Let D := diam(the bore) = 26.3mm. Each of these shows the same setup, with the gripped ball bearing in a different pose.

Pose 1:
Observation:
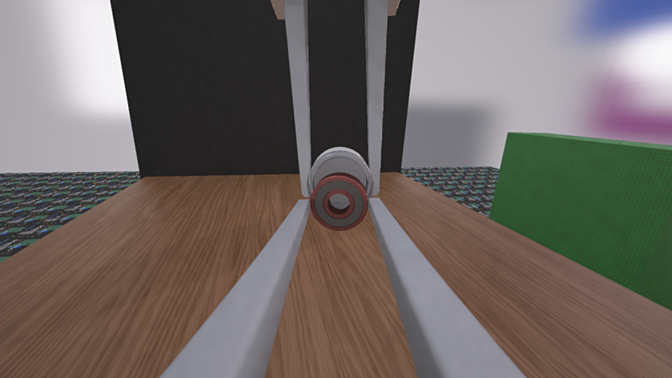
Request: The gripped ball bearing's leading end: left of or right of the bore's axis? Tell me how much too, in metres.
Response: Left, 0.0001 m
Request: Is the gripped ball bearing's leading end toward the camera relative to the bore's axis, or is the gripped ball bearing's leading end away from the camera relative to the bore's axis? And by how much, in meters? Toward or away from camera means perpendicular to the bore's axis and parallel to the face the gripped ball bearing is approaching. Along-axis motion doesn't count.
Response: Away, 0.0059 m

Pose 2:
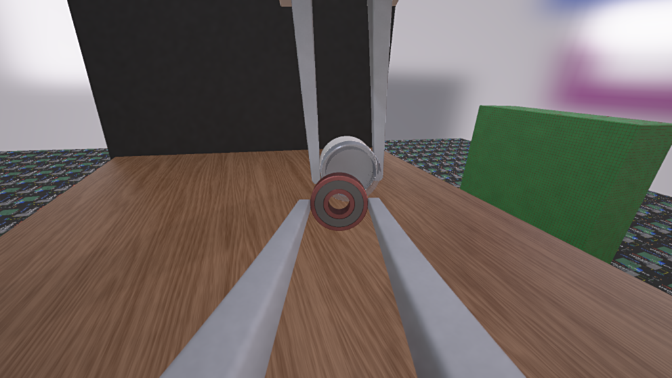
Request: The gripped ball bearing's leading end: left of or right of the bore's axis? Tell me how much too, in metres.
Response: Left, 0.0096 m
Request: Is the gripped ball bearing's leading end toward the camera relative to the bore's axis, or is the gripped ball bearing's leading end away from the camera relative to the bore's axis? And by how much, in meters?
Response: Away, 0.0044 m
